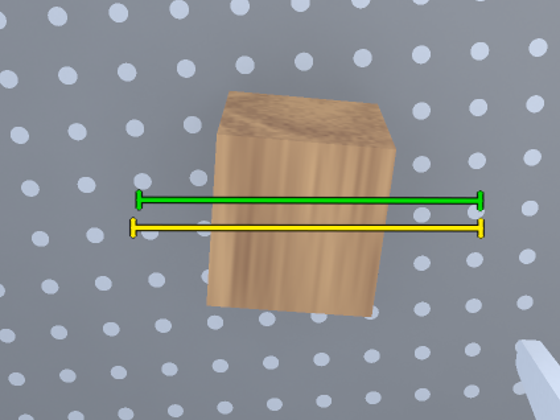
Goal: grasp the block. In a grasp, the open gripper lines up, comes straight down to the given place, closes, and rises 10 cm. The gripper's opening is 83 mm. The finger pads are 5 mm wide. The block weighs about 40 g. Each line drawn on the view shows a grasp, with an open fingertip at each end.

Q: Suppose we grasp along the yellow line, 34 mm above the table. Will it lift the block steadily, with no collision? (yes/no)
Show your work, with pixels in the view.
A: Open fingertips: (133, 227) and (480, 228)
Way in: clear.
The fingers overlap it by 3 mm from their tips.
Width at the pads: 40 mm
Once gripped, the pads press on it head-on.
Weight: about 40 g
Center of mass: (297, 198), 1 mm horizontally from the middle of where it's gripped
The pads can hold that.
Answer: yes
